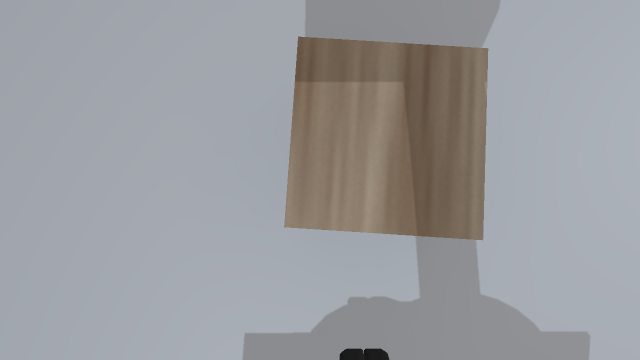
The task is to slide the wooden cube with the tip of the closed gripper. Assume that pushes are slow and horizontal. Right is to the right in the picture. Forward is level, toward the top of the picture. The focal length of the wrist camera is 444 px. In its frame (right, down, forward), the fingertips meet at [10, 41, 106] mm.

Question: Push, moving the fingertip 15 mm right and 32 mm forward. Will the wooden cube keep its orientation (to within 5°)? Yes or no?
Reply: No

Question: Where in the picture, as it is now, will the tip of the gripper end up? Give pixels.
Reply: [423, 217]

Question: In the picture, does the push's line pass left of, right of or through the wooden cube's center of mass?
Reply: Right of it
